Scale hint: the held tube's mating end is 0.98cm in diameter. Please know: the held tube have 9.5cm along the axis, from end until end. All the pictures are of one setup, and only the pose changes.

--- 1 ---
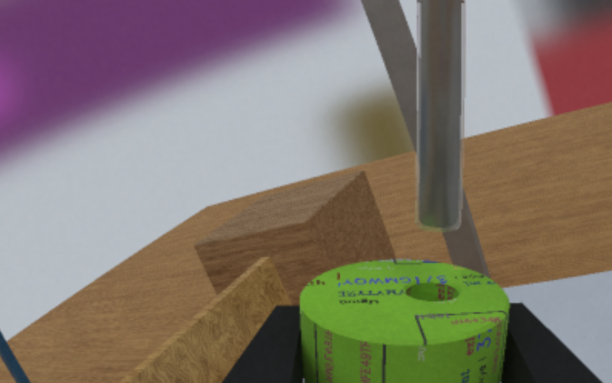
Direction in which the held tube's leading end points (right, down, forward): [0.01, 0.97, 0.24]
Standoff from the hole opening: 14.5 mm

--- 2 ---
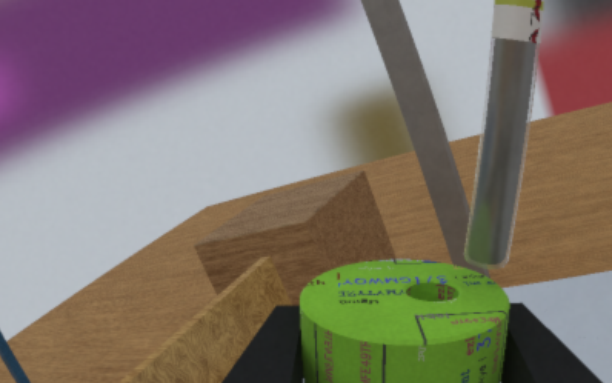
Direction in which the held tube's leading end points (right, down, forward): [-0.07, 0.95, 0.30]
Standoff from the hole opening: 6.9 mm

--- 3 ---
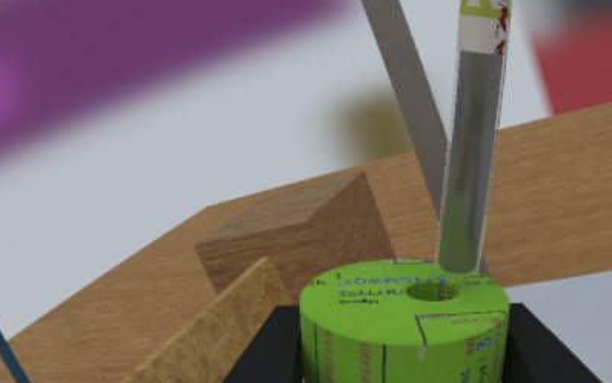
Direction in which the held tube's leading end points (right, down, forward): [-0.04, 0.92, 0.39]
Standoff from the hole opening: 4.8 mm

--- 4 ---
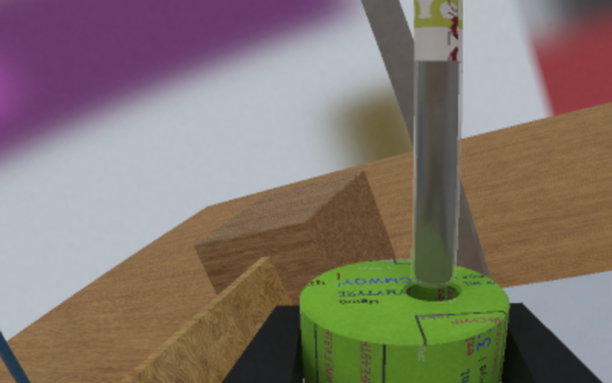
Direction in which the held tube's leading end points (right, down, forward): [0.01, 0.97, 0.24]
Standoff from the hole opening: 2.1 mm

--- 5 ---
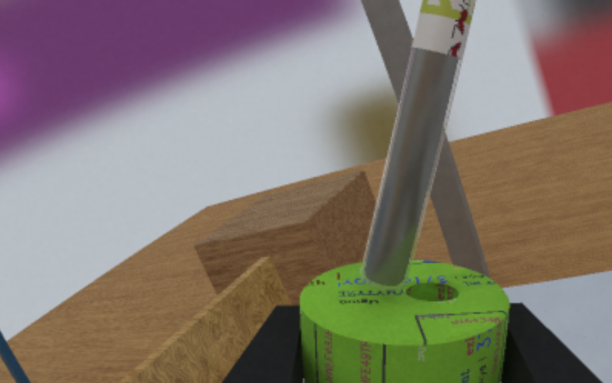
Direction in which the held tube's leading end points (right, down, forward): [-0.21, 0.94, 0.26]
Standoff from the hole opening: 4.5 mm

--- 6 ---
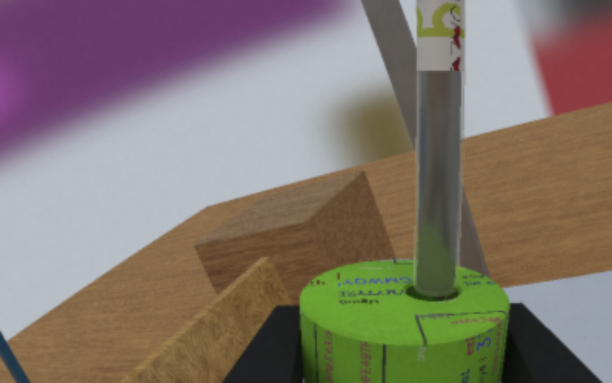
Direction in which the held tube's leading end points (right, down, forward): [0.01, 0.97, 0.24]
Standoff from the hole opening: 0.2 mm

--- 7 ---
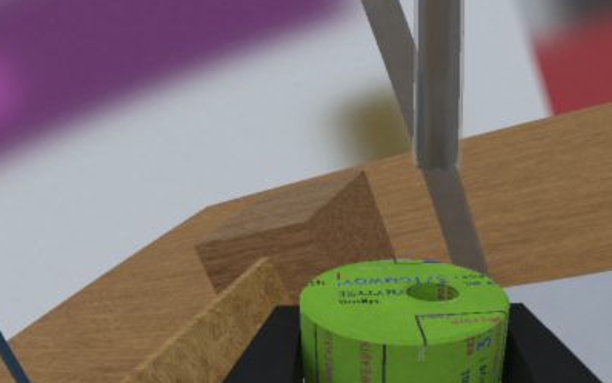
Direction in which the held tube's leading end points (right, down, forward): [0.00, 0.97, 0.24]
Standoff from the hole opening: 27.6 mm

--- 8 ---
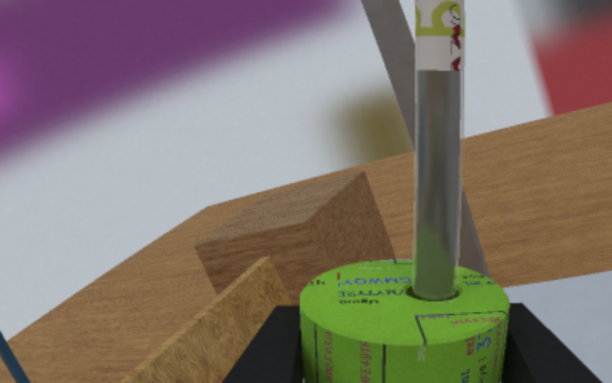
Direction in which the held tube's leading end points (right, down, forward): [0.01, 0.97, 0.25]
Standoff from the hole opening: 0.2 mm
